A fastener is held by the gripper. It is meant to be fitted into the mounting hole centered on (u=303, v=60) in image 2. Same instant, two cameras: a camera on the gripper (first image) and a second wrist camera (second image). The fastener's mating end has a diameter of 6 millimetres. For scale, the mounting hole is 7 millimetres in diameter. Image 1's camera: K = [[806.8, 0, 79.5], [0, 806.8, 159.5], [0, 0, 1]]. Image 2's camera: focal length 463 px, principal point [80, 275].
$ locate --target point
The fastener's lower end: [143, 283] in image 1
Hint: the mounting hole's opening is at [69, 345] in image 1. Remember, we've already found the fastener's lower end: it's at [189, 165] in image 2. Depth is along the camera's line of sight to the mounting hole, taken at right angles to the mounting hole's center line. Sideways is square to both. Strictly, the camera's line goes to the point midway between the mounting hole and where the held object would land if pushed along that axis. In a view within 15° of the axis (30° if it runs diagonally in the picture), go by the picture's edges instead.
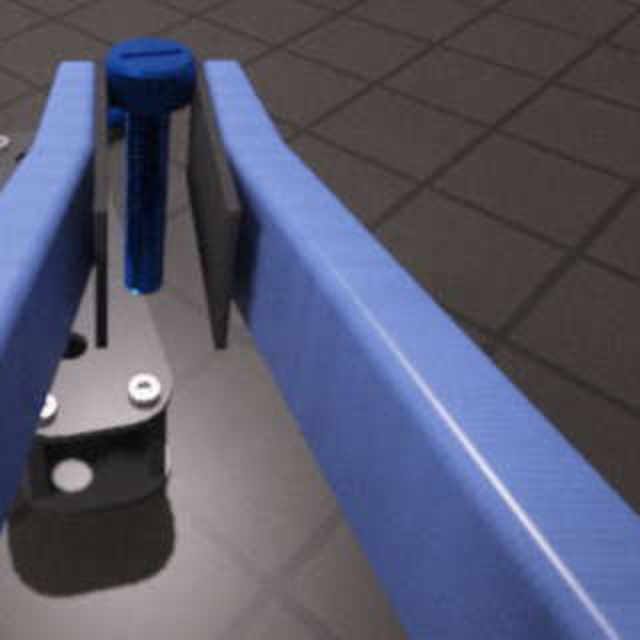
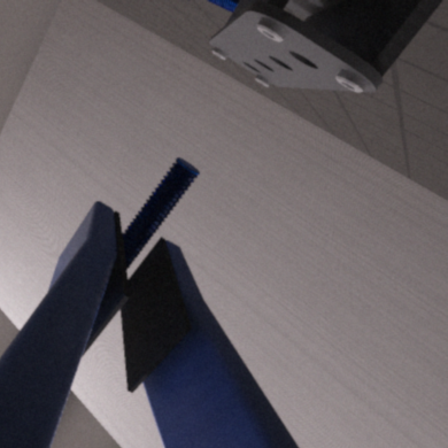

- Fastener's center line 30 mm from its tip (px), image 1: [149, 101]
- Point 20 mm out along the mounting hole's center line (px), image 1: [62, 263]
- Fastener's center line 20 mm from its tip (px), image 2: [133, 240]
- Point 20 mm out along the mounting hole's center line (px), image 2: [243, 144]
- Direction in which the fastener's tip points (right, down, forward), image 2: [0.51, -0.73, -0.46]
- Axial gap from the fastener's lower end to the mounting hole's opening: 28.4 mm
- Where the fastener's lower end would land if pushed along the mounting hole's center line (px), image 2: [281, 25]
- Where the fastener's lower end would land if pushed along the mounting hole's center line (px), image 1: [144, 407]
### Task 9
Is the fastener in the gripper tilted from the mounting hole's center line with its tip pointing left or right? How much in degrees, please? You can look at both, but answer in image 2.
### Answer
Right, 3.0°
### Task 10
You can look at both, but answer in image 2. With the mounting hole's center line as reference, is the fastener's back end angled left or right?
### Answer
Left
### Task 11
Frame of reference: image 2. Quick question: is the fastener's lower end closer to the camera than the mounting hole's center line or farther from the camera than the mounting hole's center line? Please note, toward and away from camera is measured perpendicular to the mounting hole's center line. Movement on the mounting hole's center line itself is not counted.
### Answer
Closer
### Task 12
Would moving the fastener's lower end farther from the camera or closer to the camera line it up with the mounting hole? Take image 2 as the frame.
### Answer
Farther
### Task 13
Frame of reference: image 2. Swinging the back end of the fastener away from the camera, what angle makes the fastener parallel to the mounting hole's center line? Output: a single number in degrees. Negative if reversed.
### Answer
-2.6
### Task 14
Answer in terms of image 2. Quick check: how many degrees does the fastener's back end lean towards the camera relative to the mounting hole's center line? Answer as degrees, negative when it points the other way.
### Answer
-2.6
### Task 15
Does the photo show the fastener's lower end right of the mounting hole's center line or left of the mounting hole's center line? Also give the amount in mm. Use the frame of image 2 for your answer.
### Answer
Left, 7.2 mm
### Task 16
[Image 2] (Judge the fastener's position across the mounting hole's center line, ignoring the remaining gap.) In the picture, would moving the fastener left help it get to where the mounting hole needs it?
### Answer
No
